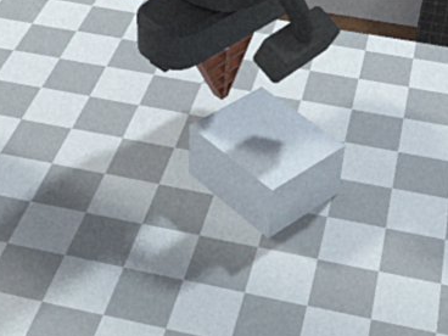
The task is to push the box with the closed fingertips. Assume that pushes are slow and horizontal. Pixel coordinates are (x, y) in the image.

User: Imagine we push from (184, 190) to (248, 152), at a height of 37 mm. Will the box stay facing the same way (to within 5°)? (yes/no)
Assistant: yes
